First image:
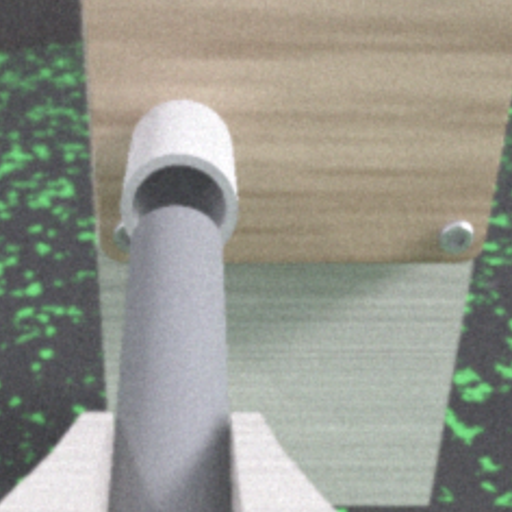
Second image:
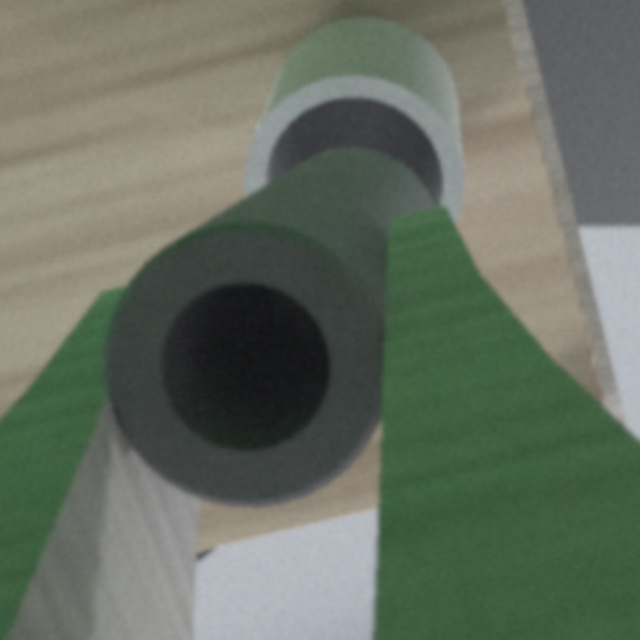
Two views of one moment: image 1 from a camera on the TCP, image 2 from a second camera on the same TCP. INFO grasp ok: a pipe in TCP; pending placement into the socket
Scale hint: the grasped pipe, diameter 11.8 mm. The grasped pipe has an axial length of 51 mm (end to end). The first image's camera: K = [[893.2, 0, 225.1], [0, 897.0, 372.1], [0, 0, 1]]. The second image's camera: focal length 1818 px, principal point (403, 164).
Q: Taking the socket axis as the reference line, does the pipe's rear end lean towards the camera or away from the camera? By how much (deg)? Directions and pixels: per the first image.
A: Away, 11 degrees
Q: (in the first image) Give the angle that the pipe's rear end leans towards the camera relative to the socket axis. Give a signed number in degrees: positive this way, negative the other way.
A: -11
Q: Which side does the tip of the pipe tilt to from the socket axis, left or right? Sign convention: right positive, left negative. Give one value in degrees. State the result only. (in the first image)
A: -1
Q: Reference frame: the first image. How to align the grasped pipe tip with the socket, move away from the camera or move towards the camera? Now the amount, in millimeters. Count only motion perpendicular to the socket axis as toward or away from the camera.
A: Away, 0.3 mm
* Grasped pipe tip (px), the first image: (176, 245)
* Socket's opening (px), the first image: (179, 210)
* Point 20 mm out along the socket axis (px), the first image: (177, 274)
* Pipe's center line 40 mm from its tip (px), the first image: (170, 490)
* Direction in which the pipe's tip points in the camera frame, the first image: [-0.03, -0.69, 0.72]
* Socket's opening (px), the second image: (354, 183)
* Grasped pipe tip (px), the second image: (352, 232)
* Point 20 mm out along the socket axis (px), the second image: (343, 265)
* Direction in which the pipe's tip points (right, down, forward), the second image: [0.06, -0.07, 1.00]
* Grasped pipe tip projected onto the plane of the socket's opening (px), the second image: (358, 186)
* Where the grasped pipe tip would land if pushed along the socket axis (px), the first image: (177, 208)
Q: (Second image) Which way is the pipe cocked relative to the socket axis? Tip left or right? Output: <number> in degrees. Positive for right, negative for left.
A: 4
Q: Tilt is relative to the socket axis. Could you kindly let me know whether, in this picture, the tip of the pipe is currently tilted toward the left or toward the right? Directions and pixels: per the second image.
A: The tip is tilted toward the right.
